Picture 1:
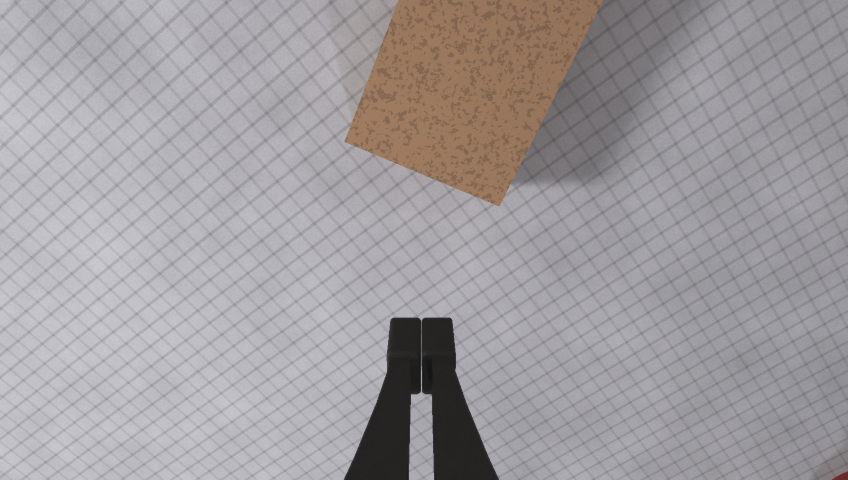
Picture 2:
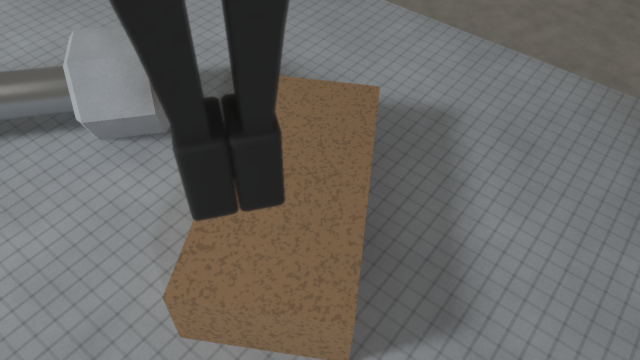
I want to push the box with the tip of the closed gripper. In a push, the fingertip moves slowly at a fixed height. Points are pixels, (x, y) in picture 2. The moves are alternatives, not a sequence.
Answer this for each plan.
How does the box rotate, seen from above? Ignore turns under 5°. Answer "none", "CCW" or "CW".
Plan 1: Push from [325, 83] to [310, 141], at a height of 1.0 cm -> none
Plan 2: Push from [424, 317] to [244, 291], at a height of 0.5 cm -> CW
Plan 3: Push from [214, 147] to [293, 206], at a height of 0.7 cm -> CW
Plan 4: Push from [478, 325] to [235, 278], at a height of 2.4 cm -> CW
